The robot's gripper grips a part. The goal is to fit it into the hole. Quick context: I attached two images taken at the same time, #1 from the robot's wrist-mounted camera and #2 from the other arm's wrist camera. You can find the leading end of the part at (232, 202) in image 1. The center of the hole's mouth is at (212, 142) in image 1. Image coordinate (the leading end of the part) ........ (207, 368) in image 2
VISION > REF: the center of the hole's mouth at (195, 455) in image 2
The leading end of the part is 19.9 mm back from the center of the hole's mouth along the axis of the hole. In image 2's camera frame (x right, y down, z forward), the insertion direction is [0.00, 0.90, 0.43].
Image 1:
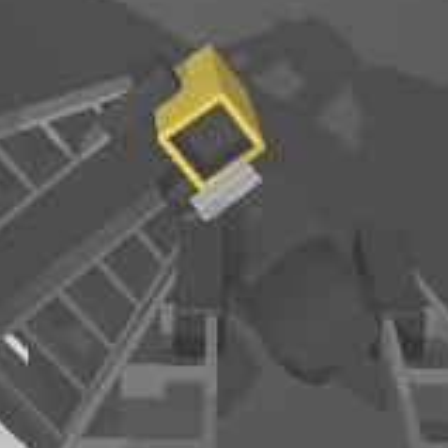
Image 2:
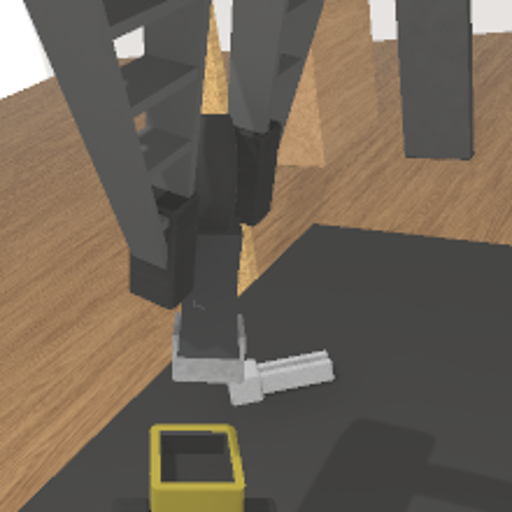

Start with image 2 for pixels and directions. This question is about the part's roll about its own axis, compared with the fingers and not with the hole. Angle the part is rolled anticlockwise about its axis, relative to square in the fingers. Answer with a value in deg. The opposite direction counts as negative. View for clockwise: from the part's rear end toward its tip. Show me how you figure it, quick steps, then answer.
Across its tip, its midline runs from (175, 367) to (240, 370)
Square in the fingers, that would run from (180, 361) to (236, 376)
So it's rolled about 32° anticlockwise
=> 32
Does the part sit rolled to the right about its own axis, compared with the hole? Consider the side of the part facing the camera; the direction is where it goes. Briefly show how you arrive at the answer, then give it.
Across its tip, its midline runs from (175, 367) to (240, 370)
Matched to the hole, that would run from (175, 368) to (240, 368)
So it's rolled about 5° to the left
=> no
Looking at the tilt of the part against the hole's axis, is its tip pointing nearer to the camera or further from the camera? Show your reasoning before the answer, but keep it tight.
If it were straight, the part would be seen about 53° from end-on
It's seen about 67° from end-on
Its rear end leans 67 - 53 = 14° further from the camera, so its tip points nearer to the camera
=> nearer
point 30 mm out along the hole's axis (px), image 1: (231, 232)
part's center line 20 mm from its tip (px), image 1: (271, 254)
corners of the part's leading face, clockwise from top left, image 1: (191, 198), (242, 159), (272, 205), (222, 244)
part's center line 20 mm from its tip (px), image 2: (209, 261)
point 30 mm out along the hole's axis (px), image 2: (201, 324)
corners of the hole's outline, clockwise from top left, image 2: (162, 432), (224, 433), (231, 480), (163, 480)
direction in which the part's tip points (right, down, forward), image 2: [0.00, 0.98, 0.21]
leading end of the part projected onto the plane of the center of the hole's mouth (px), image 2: (203, 452)
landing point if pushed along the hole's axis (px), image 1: (219, 146)
